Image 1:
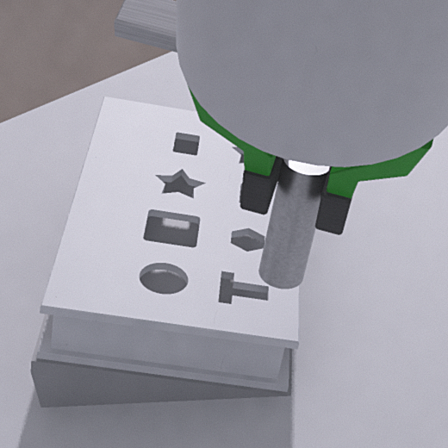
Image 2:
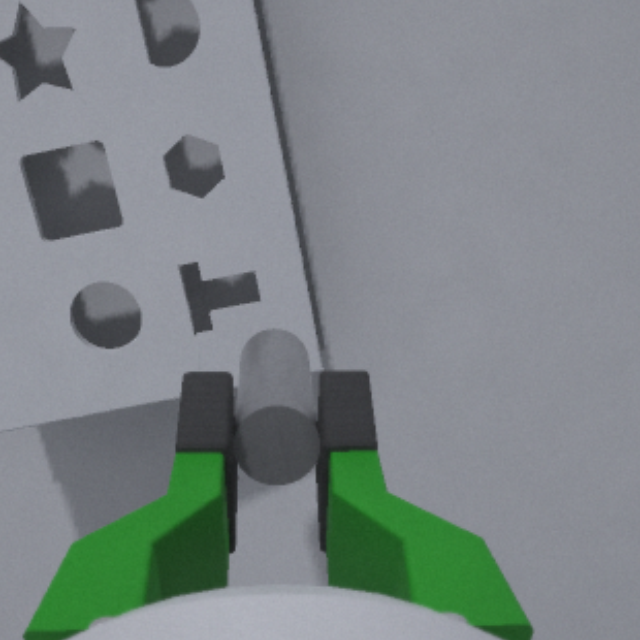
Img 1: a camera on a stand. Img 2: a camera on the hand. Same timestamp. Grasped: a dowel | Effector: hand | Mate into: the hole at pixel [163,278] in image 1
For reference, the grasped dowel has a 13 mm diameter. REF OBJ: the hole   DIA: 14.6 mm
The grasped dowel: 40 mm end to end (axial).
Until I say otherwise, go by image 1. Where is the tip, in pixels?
(281, 273)
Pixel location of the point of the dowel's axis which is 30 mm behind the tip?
(300, 190)
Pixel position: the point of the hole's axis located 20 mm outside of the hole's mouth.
(171, 224)
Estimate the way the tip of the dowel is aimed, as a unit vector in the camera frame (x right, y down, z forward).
[-0.20, 0.77, 0.60]
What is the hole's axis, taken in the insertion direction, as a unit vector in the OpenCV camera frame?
[-0.20, 0.79, 0.58]
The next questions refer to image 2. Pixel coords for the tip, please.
(274, 362)
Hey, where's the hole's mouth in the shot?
(105, 317)
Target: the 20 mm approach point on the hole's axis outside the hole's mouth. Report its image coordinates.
(87, 343)
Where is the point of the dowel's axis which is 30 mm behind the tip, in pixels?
(276, 421)
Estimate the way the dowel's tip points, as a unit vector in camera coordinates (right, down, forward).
[-0.02, -0.39, 0.92]
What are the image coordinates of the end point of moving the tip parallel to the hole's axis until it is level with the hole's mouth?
(274, 338)
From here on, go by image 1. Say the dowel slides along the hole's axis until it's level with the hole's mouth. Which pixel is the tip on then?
(271, 318)
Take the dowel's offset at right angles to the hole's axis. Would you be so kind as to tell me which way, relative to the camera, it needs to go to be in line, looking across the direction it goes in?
Away from the camera
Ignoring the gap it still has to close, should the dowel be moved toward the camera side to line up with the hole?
No
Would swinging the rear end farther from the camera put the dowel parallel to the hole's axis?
yes
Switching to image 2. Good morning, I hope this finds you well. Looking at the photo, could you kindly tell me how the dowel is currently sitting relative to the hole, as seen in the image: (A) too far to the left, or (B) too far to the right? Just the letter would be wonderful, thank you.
B
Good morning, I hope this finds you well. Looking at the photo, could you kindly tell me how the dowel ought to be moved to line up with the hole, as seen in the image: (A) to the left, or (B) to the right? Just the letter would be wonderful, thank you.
A
